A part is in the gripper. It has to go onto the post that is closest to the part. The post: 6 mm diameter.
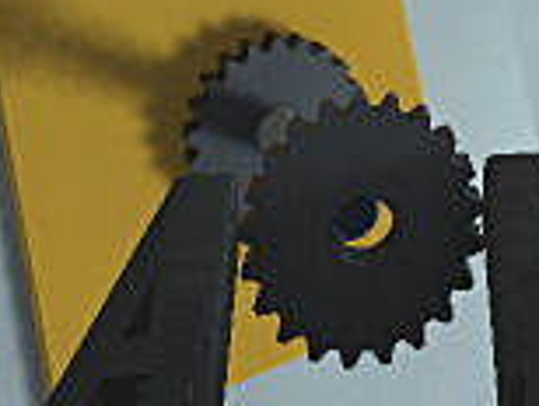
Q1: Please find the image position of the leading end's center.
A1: (363, 214)
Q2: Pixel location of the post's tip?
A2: (354, 212)
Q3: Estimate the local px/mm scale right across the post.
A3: 9.1
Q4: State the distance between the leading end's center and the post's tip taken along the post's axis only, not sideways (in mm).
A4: 3.3 mm
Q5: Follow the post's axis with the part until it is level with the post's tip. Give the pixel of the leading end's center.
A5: (355, 206)
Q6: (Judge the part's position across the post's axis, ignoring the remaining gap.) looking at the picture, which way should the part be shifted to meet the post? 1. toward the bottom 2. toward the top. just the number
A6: 1
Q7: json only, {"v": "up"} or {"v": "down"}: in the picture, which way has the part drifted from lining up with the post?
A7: {"v": "up"}
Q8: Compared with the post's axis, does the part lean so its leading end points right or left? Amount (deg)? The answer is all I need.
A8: right, 15 degrees
